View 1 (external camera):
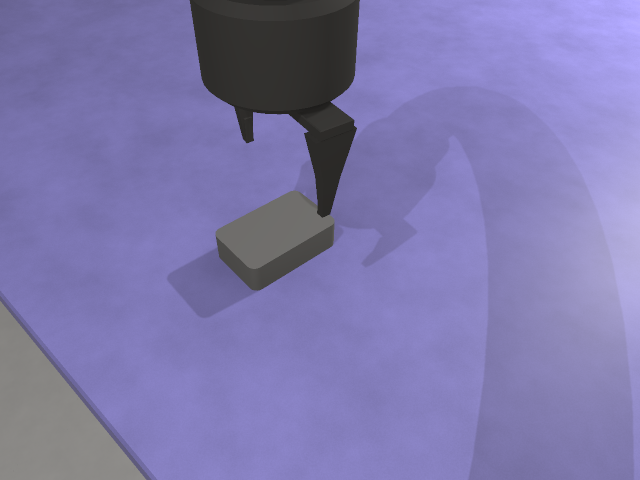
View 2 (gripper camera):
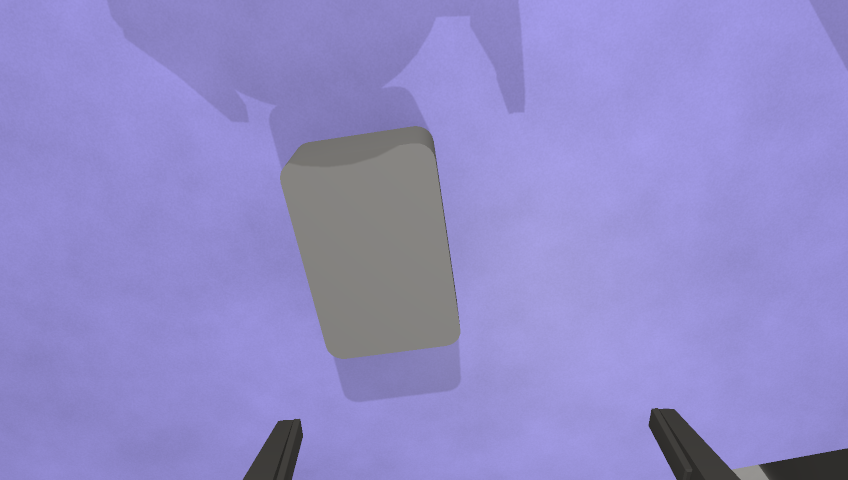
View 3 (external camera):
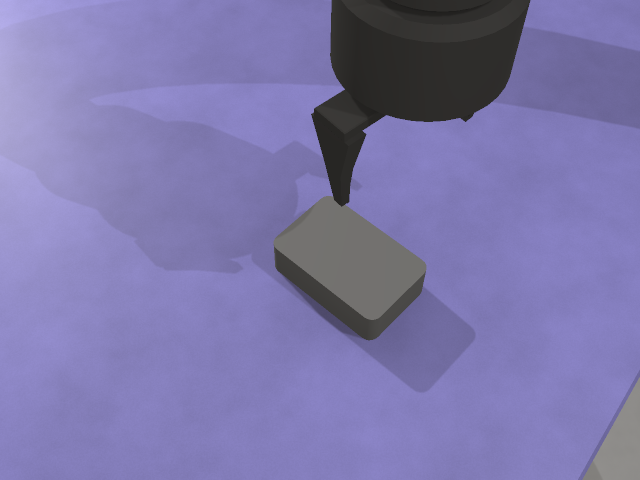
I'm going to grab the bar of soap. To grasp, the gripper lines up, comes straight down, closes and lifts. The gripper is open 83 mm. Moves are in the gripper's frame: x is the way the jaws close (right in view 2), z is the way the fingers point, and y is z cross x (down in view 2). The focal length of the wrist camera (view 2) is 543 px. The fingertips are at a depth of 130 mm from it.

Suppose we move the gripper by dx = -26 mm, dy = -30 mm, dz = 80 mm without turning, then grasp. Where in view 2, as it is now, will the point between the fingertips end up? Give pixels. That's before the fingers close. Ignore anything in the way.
(380, 192)

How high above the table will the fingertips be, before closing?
14 mm

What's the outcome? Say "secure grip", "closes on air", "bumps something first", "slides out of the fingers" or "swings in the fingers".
secure grip

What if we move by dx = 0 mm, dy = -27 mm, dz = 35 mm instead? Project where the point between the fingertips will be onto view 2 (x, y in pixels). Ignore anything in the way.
(464, 254)

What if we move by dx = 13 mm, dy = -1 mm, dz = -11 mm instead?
(537, 450)

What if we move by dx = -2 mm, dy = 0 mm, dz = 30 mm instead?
(459, 347)

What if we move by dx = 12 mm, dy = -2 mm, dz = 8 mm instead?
(520, 390)

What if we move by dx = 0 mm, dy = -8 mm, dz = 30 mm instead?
(465, 322)

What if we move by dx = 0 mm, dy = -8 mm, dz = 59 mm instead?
(458, 273)
